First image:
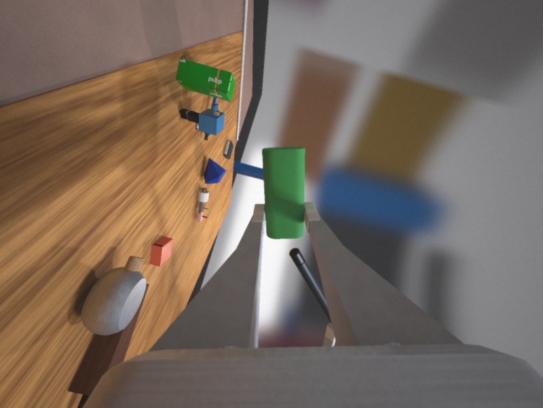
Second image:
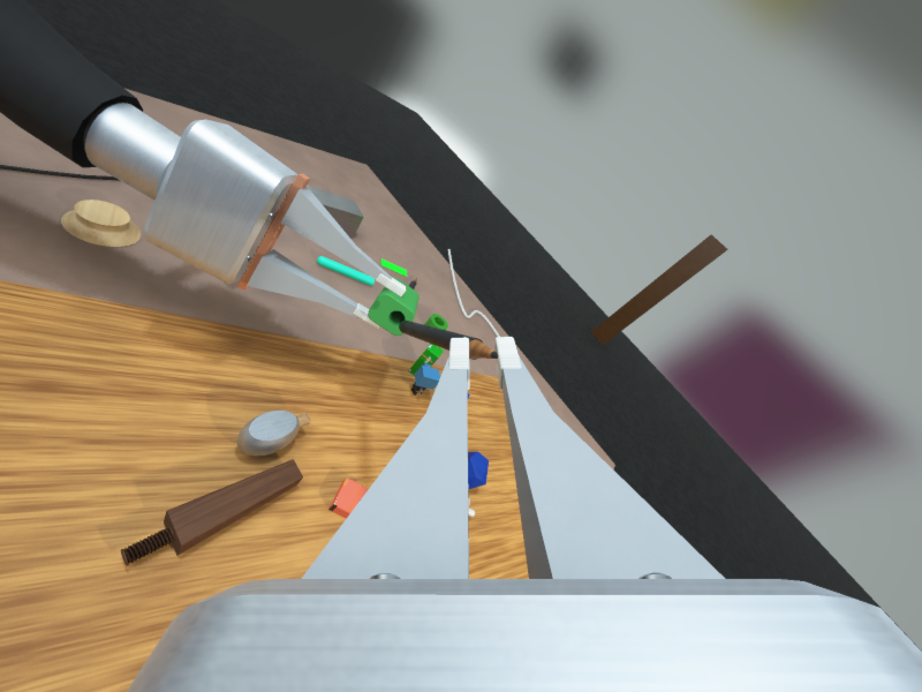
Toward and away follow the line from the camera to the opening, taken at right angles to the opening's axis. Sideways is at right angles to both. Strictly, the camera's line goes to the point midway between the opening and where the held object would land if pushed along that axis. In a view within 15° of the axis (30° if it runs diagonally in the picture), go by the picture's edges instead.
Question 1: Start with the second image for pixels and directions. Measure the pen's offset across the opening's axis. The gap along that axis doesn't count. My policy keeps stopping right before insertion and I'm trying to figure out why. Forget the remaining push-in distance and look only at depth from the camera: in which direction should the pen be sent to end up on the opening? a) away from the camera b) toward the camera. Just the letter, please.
a
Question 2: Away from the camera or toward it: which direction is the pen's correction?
Away from the camera.
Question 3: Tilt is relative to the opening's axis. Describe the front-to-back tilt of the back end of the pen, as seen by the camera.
Leaning toward the camera
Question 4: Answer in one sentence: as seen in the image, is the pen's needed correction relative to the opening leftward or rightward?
Its needed correction is leftward.
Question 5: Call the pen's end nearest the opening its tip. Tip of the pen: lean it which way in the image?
Right
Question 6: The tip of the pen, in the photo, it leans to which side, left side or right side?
left
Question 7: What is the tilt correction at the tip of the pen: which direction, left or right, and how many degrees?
Right, 16°
